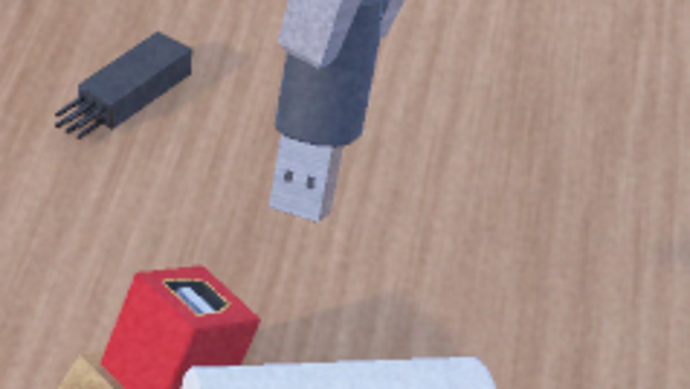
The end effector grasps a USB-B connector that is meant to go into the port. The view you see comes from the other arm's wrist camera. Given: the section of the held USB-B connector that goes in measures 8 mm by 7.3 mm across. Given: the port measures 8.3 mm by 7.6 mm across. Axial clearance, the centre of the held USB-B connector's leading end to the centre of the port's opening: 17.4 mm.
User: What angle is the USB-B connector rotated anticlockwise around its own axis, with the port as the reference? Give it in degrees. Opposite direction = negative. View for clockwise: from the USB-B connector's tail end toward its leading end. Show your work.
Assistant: Across its leading end, its midline runs from x=279, y=202 to x=328, y=217
Matched to the port, that would run from x=284, y=200 to x=322, y=219
So it's rolled about 20° anticlockwise
Final answer: +20
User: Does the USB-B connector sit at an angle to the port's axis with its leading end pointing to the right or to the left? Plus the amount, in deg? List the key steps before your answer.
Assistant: Leading end at x=303, y=209
20 mm back along its center line: x=327, y=80
If it were straight, that would be at x=356, y=91
The difference has a component of 31.0 px to the left
At about 7.07 px/mm, that's 31.0 / 7.07 = 4.4 mm
Its tail end leans asin(4.4 / 20) = 13° that way, so its leading end points to the right
Final answer: 13° right
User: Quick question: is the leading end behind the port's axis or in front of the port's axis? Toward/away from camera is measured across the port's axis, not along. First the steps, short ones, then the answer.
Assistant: Leading end at x=303, y=209, port at x=198, y=295
Gap along the axis ≈ 17.4 mm
Pushed straight in, it lands at x=261, y=305
Its miss has a component of 15.4 px away from the viewer
Scale that way ≈ 3.06 px/mm
Offset = 15.4 / 3.06 = 5.0 mm
Final answer: behind
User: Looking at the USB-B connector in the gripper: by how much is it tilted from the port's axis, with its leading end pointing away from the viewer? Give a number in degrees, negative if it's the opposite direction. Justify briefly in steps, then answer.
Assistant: If it were straight, the USB-B connector would be seen about 66° from end-on
It's seen about 70° from end-on
Its tail end leans 70 - 66 = 4° away from the viewer, so its leading end points toward the viewer
Final answer: -4
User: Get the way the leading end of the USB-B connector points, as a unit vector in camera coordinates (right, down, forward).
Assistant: [-0.10, 0.91, 0.41]
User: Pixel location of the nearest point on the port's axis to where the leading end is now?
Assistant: x=239, y=198
